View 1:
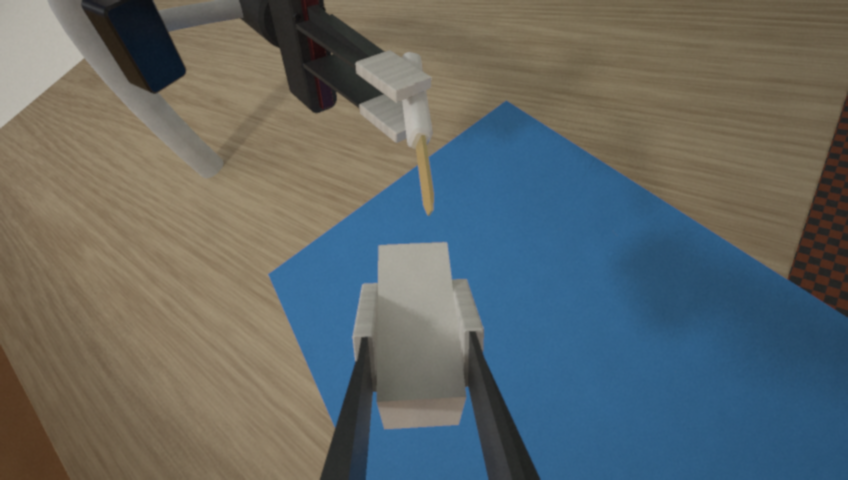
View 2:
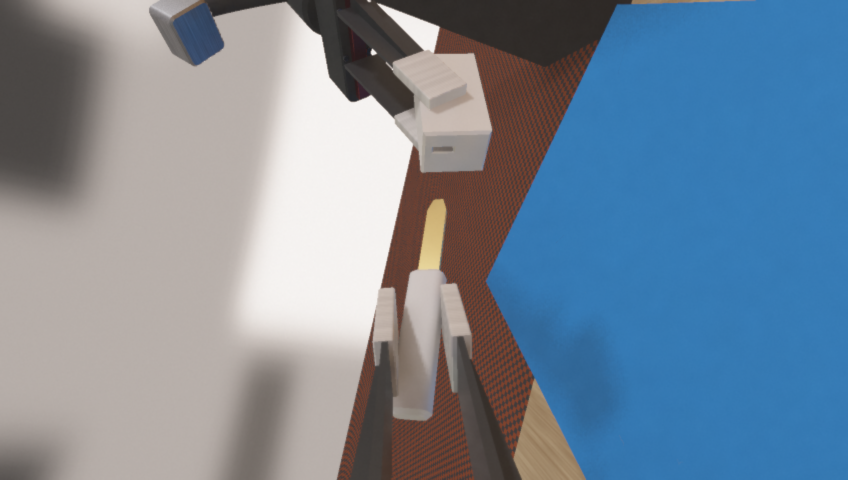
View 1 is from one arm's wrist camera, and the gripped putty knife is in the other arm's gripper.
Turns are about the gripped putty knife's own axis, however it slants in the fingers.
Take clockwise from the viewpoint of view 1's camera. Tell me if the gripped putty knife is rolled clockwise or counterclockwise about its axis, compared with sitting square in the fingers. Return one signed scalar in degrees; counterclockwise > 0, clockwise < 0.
-15
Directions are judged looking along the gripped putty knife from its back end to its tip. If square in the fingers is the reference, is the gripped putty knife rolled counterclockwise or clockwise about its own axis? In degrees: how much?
counterclockwise, 15 degrees
